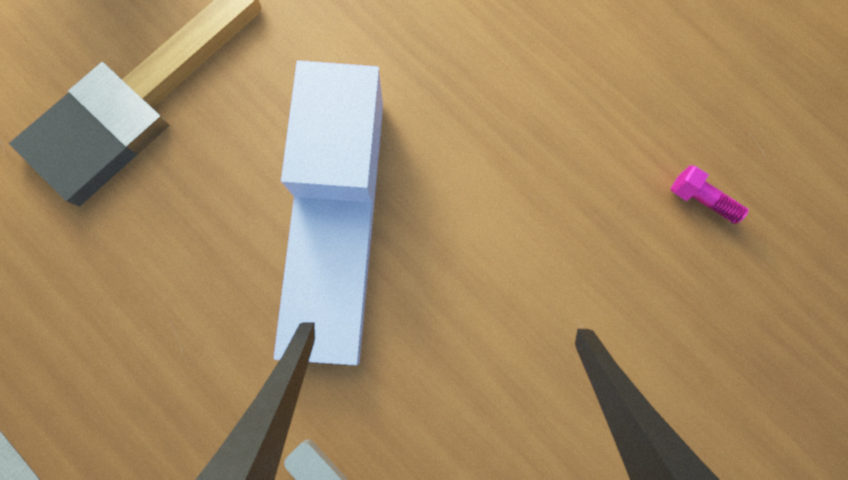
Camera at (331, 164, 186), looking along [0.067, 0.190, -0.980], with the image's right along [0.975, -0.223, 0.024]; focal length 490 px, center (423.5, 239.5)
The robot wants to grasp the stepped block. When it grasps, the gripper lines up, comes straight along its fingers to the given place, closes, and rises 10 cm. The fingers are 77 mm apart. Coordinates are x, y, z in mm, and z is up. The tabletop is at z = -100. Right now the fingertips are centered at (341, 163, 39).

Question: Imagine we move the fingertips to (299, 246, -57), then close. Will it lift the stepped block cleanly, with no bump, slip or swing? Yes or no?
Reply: No

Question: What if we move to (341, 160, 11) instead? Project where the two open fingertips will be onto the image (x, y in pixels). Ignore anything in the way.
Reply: (332, 341) and (552, 346)

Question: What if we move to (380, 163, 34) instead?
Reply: (441, 301) and (687, 308)
